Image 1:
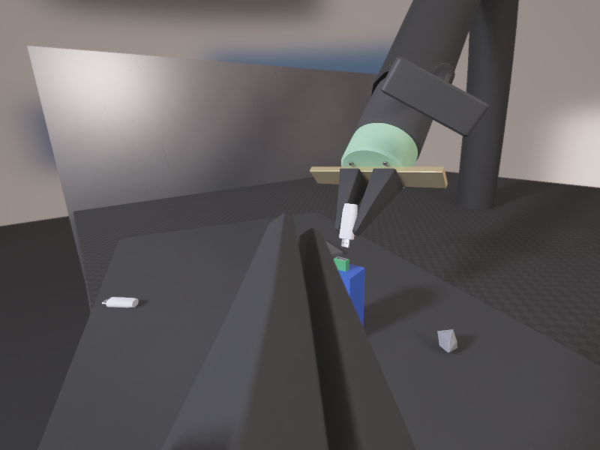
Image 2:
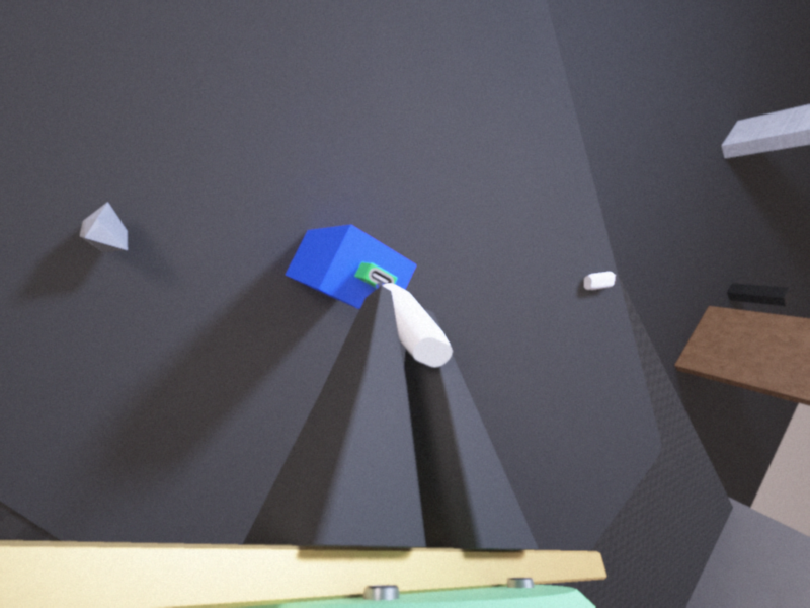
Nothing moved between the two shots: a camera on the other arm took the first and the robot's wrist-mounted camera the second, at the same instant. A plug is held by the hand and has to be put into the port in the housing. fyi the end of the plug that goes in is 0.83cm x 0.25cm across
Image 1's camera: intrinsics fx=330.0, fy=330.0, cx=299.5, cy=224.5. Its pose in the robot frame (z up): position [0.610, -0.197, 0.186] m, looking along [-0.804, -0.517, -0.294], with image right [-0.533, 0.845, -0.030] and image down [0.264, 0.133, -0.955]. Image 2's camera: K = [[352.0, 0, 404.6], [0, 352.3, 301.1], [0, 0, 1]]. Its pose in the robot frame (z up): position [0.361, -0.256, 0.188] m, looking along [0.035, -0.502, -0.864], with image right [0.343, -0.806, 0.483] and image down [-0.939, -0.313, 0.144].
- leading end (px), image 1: (345, 246)
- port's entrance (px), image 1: (341, 258)
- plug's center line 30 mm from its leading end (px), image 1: (349, 212)
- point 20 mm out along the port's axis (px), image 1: (341, 236)
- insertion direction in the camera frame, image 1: [0.03, 0.96, 0.29]
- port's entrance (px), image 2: (381, 278)
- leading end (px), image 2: (386, 288)
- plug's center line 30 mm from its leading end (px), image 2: (422, 337)
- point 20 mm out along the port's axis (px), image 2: (408, 283)
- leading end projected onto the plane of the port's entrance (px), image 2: (373, 285)
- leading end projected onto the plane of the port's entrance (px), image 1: (345, 257)

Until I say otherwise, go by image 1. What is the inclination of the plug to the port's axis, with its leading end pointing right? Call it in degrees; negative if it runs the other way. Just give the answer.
-7

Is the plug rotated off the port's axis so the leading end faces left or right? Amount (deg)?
left, 7°

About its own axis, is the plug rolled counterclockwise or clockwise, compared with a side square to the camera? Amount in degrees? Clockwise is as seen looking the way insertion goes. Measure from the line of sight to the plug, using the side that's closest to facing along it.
Unclear from this view: somewhere between 36° clockwise and 12° counterclockwise. A closer look or another angle would help.

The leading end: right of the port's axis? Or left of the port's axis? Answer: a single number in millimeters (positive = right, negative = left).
3.1

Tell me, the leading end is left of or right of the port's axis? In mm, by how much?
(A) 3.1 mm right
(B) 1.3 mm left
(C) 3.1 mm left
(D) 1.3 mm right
A

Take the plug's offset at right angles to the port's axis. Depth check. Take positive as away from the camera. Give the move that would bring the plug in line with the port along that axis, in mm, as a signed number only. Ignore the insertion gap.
-2.3

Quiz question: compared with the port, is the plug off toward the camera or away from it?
Away from it

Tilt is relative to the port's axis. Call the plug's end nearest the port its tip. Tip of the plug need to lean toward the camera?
No

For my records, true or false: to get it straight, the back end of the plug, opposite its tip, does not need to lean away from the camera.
True

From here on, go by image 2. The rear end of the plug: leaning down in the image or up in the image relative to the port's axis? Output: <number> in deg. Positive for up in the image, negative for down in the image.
-19

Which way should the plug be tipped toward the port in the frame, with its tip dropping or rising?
dropping
